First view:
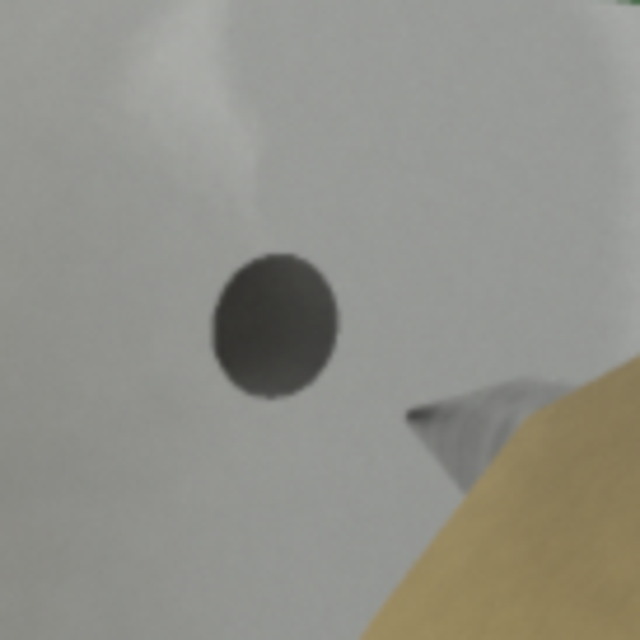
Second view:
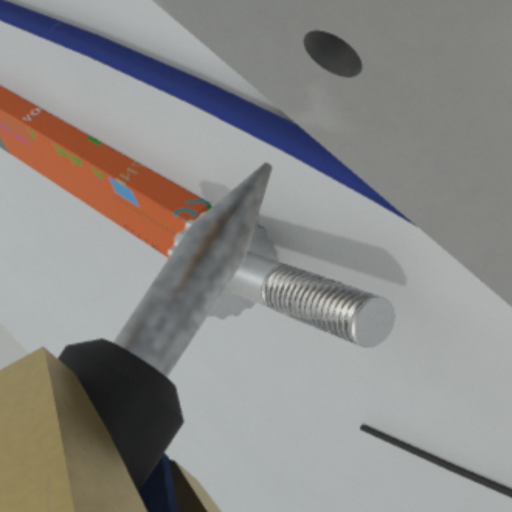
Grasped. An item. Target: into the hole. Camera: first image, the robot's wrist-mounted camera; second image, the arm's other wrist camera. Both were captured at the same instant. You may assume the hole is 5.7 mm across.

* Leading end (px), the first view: (414, 418)
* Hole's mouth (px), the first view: (276, 326)
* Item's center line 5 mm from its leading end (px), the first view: (486, 440)
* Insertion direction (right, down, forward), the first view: [-0.61, -0.09, 0.79]
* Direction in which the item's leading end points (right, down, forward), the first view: [-0.56, -0.10, 0.82]
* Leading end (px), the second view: (268, 165)
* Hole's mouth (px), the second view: (332, 54)
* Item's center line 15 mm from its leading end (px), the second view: (169, 315)
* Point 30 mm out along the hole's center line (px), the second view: (119, 331)
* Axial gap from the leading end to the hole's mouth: 11.7 mm
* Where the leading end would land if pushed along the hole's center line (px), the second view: (352, 55)
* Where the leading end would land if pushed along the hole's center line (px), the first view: (248, 376)

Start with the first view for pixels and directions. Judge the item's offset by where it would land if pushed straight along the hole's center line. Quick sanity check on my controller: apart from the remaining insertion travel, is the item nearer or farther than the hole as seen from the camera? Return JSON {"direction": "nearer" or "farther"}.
{"direction": "nearer"}
